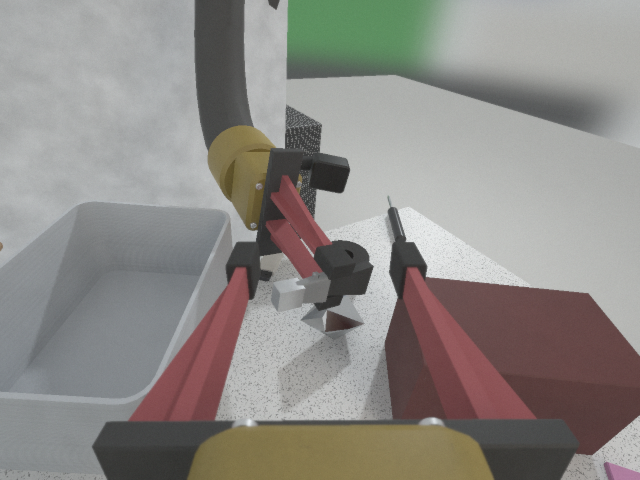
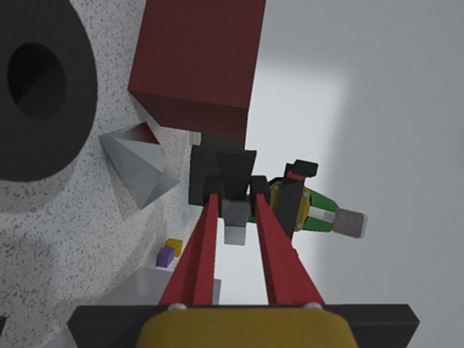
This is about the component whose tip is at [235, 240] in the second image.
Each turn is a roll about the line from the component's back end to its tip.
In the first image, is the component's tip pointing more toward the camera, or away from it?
Toward
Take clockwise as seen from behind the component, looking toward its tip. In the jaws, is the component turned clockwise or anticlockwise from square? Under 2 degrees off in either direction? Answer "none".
Clockwise
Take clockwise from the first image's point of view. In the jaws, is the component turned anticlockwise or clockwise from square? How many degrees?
Anticlockwise, 6.9 degrees
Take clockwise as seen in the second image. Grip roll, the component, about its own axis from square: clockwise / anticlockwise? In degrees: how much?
Clockwise, 6.9 degrees
